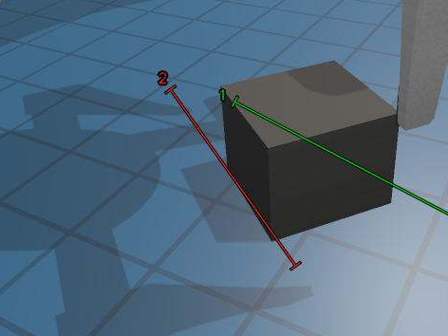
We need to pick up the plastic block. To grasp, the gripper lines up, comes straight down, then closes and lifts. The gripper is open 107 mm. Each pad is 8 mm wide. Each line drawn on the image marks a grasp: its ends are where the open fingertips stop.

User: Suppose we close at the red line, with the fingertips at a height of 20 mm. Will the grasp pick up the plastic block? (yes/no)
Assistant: no
